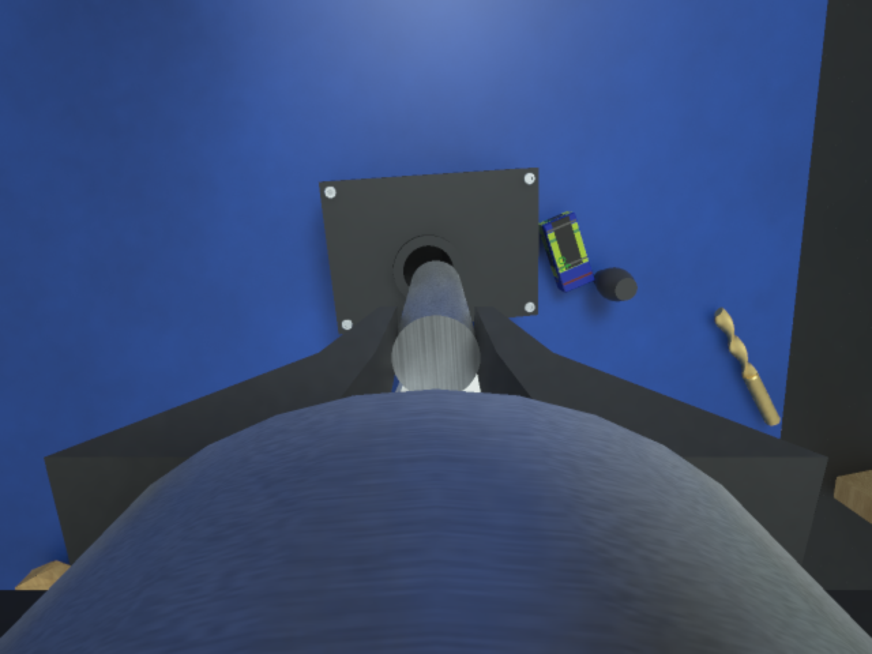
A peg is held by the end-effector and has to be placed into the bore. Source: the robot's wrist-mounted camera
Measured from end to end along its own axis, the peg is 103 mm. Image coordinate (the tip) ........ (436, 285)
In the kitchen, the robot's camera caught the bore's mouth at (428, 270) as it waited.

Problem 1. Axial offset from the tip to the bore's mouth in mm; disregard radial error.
Hard to tell from nearly end-on: roughly 33 to 60 mm. A look from the side would settle it.
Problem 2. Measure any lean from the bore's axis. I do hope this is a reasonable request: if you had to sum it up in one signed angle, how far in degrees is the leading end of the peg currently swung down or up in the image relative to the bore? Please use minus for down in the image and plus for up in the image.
-1.7°
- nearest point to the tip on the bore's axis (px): (437, 286)
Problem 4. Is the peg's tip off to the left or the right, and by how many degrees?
The right, 7.0°
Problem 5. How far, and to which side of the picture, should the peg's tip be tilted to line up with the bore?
7.0° to the left
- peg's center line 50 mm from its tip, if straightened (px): (452, 314)
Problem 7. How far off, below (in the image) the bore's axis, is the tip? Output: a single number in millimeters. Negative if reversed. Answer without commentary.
-0.3
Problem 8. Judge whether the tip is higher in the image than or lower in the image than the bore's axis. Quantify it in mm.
higher, 0.3 mm
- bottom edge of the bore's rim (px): (428, 295)
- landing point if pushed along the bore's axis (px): (427, 270)
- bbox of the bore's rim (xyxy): [403, 245, 453, 295]
